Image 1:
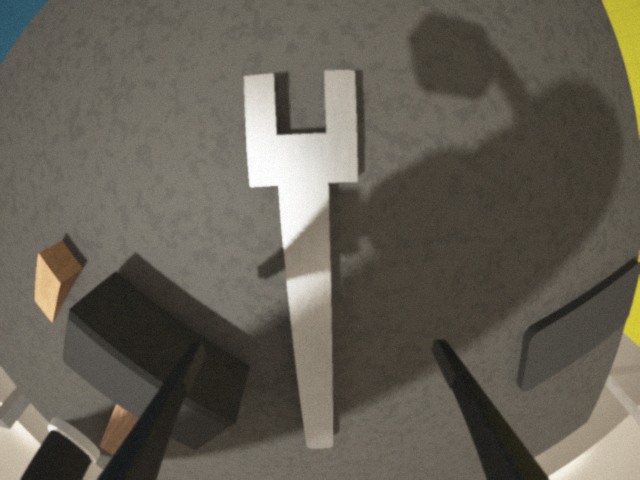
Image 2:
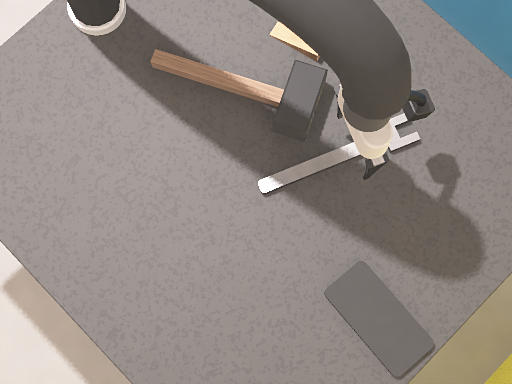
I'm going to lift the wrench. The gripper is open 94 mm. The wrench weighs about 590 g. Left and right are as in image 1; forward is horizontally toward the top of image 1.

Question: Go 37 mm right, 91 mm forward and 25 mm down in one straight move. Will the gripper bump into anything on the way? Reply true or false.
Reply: false
